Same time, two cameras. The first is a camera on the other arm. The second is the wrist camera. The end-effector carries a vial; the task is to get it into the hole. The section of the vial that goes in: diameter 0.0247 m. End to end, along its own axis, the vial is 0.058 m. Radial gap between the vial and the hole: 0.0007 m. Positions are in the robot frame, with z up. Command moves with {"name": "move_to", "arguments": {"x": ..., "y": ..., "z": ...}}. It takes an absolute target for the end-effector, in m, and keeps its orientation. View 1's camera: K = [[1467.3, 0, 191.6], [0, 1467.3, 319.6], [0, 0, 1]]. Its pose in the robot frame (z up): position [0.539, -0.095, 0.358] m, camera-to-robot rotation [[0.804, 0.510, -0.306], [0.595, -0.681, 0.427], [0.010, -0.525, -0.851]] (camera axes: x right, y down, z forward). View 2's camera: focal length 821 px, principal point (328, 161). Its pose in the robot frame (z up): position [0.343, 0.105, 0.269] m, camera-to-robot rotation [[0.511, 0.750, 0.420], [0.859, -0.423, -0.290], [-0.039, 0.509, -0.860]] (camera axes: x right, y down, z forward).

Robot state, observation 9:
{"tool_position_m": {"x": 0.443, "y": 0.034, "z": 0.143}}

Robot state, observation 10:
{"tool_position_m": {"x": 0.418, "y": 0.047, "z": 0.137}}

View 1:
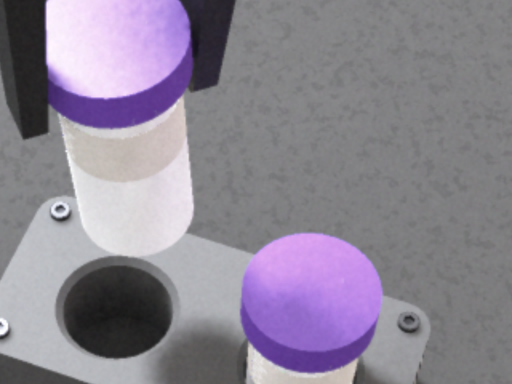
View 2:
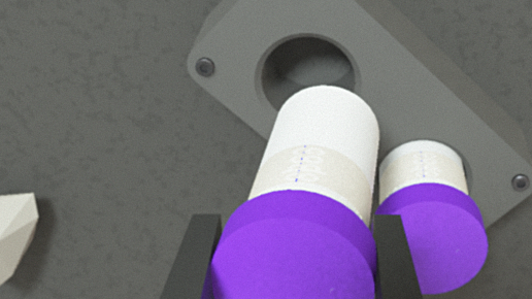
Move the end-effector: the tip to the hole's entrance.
{"name": "move_to", "arguments": {"x": 0.417, "y": 0.040, "z": 0.105}}
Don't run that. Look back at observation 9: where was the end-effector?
{"x": 0.443, "y": 0.034, "z": 0.143}
